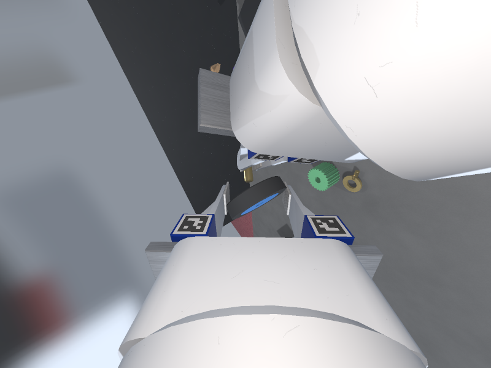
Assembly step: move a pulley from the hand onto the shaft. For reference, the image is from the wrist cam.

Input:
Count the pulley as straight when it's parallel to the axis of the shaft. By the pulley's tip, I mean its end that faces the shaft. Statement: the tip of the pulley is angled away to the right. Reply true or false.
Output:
false
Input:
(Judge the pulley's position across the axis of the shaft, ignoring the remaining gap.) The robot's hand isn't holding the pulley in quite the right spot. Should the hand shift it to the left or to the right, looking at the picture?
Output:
It should shift it to the left.
